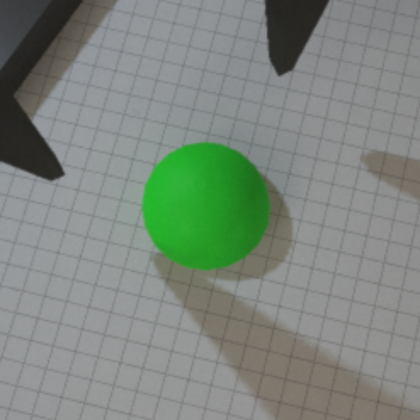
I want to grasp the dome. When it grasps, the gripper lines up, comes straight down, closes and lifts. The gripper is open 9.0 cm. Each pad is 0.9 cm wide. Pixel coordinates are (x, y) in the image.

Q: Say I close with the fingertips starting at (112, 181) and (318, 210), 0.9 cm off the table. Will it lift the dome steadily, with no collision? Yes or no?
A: Yes
